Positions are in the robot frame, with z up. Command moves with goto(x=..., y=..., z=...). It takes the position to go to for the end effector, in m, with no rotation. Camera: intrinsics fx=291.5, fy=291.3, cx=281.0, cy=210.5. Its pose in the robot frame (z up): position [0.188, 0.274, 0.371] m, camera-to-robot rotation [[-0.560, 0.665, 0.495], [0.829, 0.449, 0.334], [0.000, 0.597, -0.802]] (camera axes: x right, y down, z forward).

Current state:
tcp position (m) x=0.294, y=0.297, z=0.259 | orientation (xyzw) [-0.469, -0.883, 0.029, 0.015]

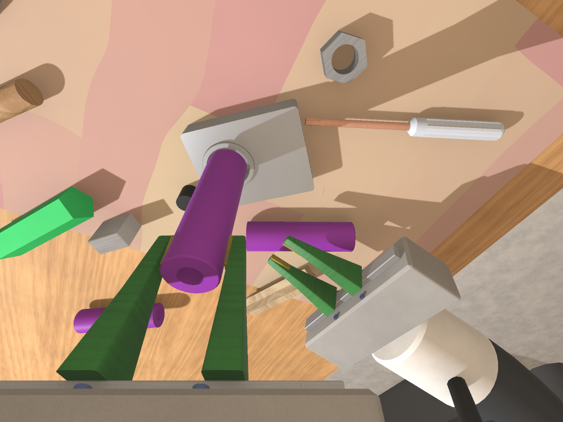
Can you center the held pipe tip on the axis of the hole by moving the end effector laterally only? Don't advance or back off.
goto(x=0.300, y=0.299, z=0.259)
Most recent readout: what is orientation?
[-0.469, -0.883, 0.029, 0.015]
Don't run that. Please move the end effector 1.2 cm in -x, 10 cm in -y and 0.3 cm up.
goto(x=0.282, y=0.197, z=0.262)
